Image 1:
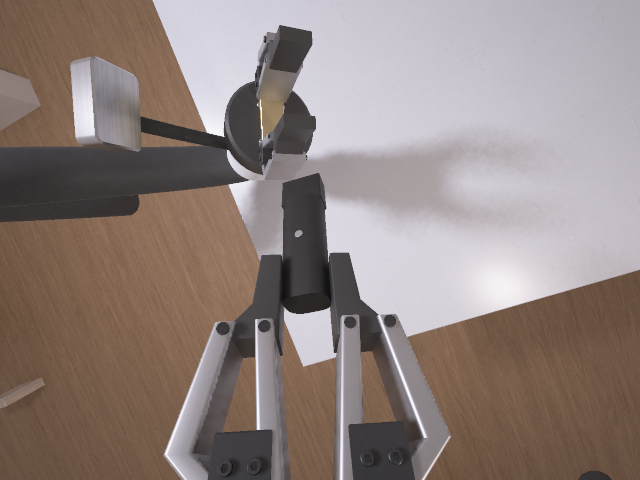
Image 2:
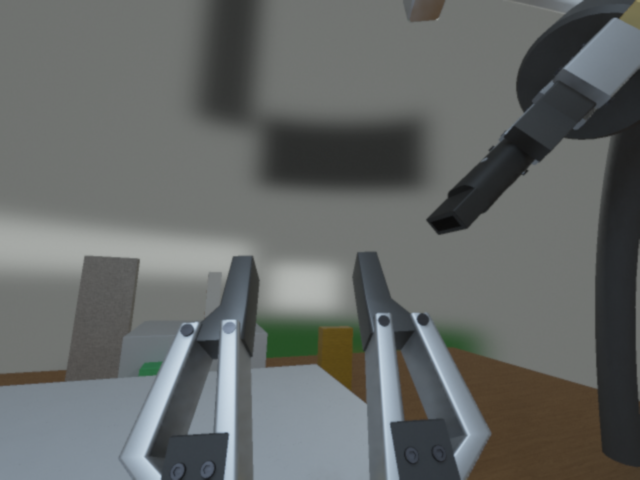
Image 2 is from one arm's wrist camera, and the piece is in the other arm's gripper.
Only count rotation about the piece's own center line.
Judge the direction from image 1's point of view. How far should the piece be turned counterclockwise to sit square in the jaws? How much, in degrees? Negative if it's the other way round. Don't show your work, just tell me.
-19
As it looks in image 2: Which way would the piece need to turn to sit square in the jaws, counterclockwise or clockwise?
counterclockwise
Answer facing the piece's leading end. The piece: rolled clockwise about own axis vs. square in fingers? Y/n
yes
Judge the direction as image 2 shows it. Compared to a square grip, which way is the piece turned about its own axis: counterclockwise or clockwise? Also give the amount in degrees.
clockwise, 19°
